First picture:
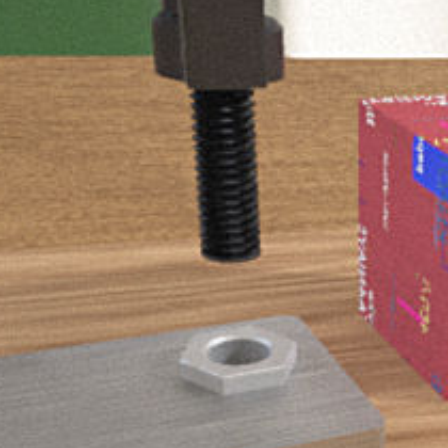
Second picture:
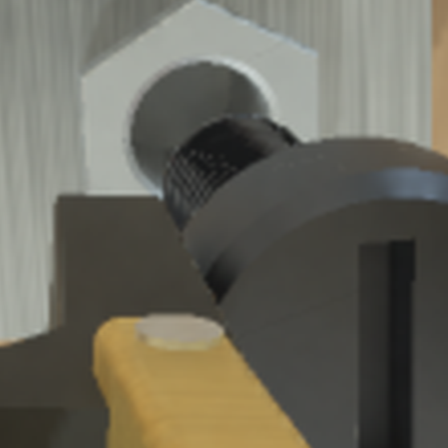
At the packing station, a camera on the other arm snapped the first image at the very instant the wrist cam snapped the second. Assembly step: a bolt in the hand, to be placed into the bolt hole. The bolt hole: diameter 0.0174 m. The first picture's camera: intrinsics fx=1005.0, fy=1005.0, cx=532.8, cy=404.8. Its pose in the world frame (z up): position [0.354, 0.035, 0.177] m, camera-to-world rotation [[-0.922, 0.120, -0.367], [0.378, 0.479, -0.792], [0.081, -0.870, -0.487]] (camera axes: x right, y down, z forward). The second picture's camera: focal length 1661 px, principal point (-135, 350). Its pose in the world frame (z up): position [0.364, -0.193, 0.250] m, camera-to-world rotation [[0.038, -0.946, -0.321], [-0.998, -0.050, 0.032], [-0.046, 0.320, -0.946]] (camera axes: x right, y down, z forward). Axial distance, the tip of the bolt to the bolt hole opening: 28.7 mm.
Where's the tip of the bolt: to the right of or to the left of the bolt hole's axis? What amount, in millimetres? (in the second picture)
Left, 1 mm
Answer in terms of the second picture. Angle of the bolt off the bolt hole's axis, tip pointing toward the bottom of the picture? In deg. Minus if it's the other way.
-0.8
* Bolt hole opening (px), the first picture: (238, 349)
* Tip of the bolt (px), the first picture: (231, 254)
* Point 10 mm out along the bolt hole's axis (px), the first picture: (236, 317)
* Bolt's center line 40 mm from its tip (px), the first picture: (222, 99)
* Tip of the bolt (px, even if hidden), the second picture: (235, 183)
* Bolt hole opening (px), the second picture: (202, 134)
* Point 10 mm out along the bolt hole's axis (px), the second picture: (214, 150)
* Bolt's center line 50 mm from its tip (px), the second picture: (353, 337)
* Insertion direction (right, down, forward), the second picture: [0.05, -0.32, 0.95]
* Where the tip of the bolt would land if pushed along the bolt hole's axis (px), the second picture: (196, 131)
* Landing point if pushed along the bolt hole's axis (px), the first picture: (237, 350)
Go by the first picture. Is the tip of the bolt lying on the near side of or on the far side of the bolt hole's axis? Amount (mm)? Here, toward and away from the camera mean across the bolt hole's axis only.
Near side, 1 mm
